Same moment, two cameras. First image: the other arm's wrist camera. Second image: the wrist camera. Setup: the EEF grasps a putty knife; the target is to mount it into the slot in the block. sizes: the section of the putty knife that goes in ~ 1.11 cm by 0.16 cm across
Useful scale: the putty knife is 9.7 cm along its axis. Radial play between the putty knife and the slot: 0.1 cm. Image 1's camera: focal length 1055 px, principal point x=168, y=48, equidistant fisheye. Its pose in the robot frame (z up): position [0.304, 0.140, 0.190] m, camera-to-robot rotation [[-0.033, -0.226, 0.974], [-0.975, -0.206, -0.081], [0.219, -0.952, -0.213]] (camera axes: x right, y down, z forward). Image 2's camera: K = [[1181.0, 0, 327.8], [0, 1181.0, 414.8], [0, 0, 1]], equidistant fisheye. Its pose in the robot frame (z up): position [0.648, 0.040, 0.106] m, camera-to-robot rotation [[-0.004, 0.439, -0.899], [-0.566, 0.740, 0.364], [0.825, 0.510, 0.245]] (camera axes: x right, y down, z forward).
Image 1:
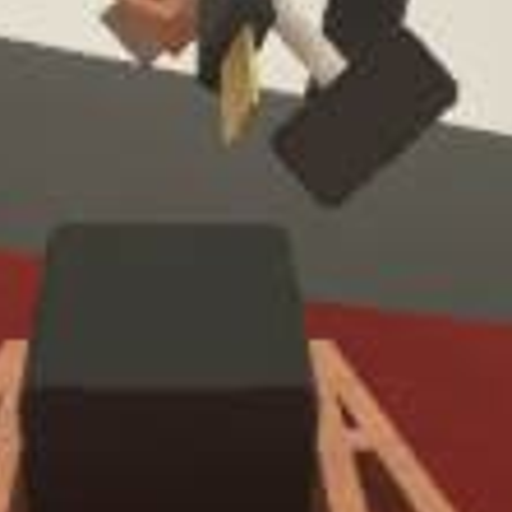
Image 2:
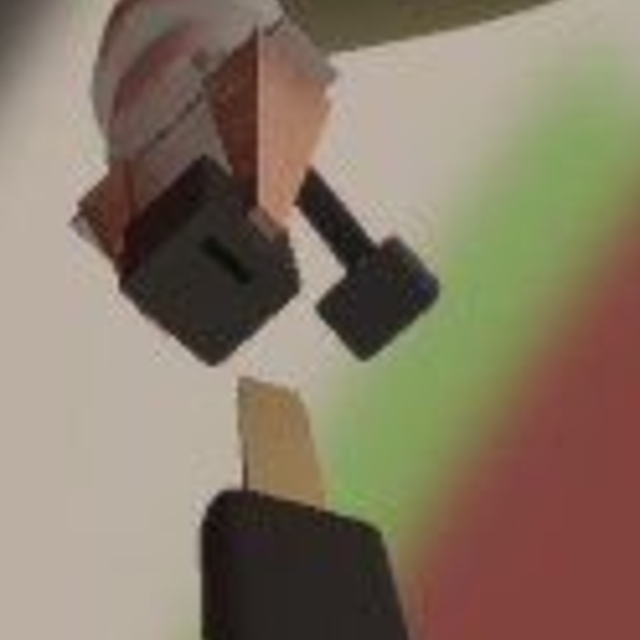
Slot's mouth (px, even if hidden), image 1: x=223, y=336
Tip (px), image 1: x=242, y=125
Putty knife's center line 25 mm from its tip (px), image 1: x=238, y=74
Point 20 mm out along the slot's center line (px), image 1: x=216, y=249
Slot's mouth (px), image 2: x=227, y=261
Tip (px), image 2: x=268, y=385
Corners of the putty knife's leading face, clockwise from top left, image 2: x=240, y=374, x=298, y=391, x=296, y=395, x=238, y=378
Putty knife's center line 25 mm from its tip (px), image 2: x=280, y=463
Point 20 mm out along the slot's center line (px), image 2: x=231, y=302
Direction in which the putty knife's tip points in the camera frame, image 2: [-0.11, -0.46, 0.88]
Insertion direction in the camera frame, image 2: [-0.12, -0.51, 0.85]
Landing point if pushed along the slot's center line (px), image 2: x=246, y=239
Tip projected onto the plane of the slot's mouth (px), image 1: x=273, y=340
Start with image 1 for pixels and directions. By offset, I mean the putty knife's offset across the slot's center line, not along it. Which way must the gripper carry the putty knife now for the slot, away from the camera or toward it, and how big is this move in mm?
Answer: Toward the camera, 1.5 mm.
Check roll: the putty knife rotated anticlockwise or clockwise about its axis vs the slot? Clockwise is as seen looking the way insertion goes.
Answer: Anticlockwise
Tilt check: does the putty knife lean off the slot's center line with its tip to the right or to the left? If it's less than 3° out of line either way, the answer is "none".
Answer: none
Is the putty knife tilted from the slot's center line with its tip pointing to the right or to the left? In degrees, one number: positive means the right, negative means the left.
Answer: -1
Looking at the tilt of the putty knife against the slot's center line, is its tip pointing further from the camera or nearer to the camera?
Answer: Nearer
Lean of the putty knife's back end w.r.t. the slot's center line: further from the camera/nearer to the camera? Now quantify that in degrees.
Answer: 3° further
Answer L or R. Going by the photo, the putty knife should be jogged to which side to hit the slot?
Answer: L
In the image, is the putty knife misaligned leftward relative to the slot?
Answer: No
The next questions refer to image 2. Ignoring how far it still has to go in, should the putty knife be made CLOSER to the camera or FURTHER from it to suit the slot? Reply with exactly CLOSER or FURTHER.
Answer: FURTHER
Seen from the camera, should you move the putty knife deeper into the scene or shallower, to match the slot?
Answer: Deeper
